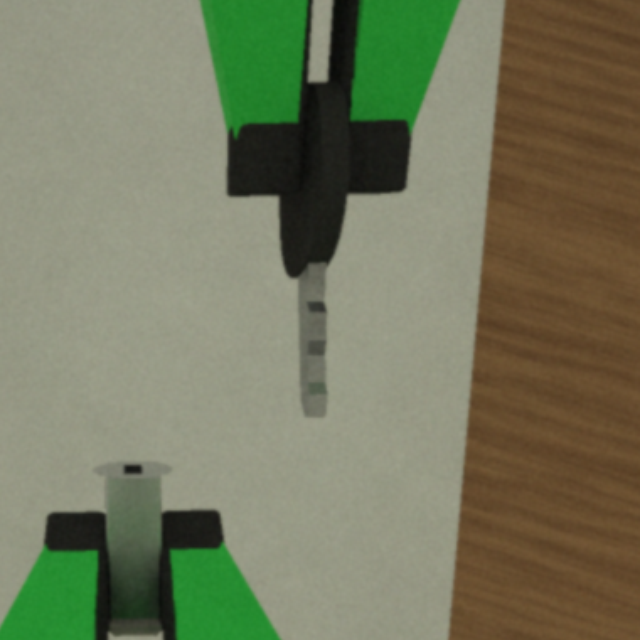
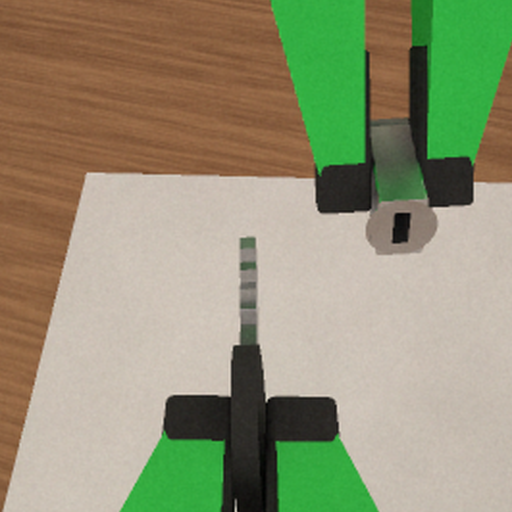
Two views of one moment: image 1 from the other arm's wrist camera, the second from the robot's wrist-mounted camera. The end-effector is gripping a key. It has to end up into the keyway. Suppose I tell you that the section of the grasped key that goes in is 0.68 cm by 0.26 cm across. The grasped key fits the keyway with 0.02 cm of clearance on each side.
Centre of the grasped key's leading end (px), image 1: (315, 416)
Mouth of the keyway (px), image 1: (132, 469)
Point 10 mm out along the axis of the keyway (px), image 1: (131, 407)
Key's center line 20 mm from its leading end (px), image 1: (312, 283)
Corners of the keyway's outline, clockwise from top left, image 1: (123, 465), (141, 464), (142, 474), (123, 474)
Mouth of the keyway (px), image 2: (401, 228)
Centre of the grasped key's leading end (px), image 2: (248, 240)
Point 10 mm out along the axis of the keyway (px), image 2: (408, 266)
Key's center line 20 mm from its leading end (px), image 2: (249, 346)
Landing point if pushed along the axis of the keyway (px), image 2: (248, 206)
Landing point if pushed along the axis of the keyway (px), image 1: (313, 476)
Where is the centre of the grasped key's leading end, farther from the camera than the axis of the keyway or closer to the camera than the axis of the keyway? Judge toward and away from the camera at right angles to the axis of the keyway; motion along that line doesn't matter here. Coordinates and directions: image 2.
Closer
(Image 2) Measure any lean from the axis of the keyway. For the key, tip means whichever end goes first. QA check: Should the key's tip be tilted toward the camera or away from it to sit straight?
The tip should be tilted 14° away from the camera.
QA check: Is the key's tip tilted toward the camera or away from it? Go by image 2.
The tip is tilted 14° toward the camera.
